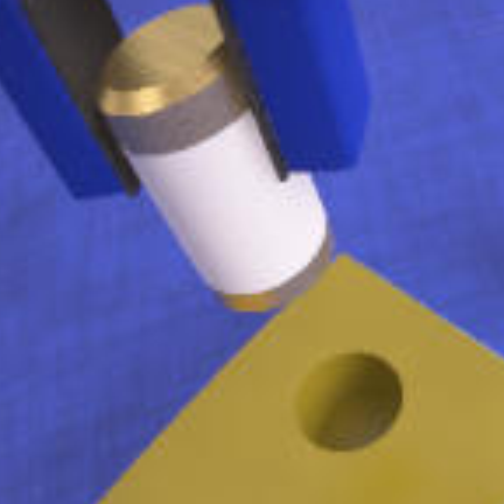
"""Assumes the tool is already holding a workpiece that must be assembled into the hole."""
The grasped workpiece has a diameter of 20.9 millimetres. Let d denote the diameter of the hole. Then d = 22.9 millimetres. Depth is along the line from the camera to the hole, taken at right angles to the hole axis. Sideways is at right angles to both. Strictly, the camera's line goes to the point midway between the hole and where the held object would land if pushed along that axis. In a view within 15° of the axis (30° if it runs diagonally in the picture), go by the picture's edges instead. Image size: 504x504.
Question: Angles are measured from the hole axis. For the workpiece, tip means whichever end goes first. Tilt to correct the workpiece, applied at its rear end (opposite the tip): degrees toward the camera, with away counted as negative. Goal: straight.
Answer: 1.7°

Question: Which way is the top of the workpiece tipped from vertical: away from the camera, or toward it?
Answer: away

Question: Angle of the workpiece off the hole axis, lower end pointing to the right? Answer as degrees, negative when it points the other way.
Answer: 1.1

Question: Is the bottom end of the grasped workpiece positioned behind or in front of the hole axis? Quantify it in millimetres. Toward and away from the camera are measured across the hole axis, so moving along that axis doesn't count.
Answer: 0.9 mm behind

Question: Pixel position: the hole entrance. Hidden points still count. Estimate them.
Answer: (348, 400)

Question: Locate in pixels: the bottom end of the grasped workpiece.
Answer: (274, 265)

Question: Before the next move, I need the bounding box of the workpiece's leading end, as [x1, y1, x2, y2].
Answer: [225, 224, 324, 308]

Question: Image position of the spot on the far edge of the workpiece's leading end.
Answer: (258, 232)

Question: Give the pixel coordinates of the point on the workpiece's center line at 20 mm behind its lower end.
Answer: (228, 176)

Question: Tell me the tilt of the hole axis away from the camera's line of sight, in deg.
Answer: 32.2

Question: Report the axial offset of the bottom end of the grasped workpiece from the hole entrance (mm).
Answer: 44.3

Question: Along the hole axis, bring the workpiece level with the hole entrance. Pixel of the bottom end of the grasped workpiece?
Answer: (342, 399)
